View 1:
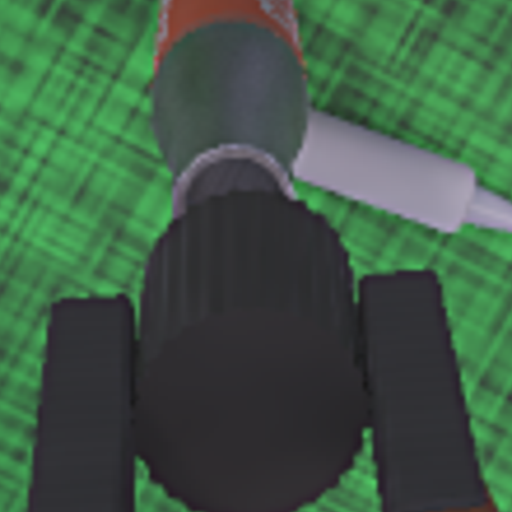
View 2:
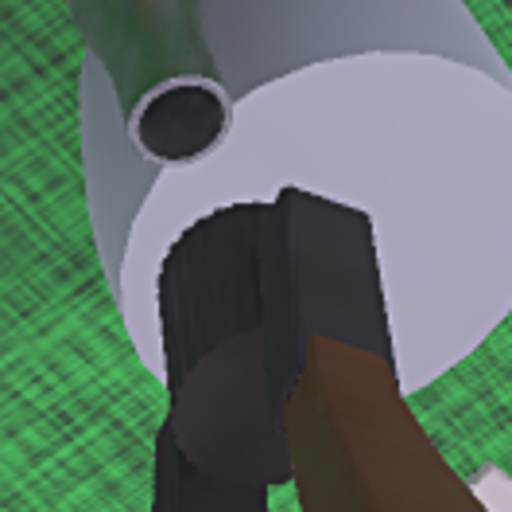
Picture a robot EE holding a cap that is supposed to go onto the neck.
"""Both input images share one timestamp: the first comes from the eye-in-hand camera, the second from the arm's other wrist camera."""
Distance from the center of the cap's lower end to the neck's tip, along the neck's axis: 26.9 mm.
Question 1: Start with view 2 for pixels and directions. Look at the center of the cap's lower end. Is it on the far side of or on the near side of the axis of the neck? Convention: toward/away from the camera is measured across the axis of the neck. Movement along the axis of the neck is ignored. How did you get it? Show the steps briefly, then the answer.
View 2: leading end at x=246, y=277, neck at x=181, y=123
View 1: leading end at x=247, y=286, neck at x=233, y=207
Let g be the gap along the axis, d the offset away from view 2's camera, and s the offset to the right in view 2
s ≈ 1.3 mm
In view 2 it looks 18.5 mm out along the axis: 0.61 g + 0.79 d = 18.5
In view 1 it looks 7.2 mm out along the axis: 0.36 g - 0.6 d - 0.72 s = 7.2
Solving: g = 26.9 mm, d = 2.6 mm
So: far side
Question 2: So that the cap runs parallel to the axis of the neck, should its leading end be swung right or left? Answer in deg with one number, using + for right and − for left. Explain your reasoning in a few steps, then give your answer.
Leading end at x=246, y=277
10 mm back along its center line: x=258, y=338
If it were straight, that would be at x=268, y=342
The difference has a component of 8.7 px left
At about 9.55 px/mm, that's 8.7 / 9.55 = 0.9 mm
Its back end leans asin(0.9 / 10) = 5° that way, so its leading end points right
So: -5
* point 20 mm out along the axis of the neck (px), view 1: x=236, y=283
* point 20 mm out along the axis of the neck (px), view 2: x=216, y=225
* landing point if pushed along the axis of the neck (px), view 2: x=196, y=133
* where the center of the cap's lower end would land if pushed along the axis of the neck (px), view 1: x=242, y=183
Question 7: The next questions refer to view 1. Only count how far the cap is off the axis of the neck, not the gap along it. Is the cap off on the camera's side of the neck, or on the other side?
the camera's side
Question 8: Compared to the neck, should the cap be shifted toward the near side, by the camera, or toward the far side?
Toward the far side, 2.6 mm.
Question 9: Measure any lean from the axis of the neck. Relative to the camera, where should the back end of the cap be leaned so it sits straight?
Toward the camera
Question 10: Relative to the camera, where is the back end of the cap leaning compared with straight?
Away from the camera
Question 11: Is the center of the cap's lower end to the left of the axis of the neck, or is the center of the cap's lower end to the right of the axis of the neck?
right
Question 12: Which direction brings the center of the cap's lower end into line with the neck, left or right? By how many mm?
1.1 mm left
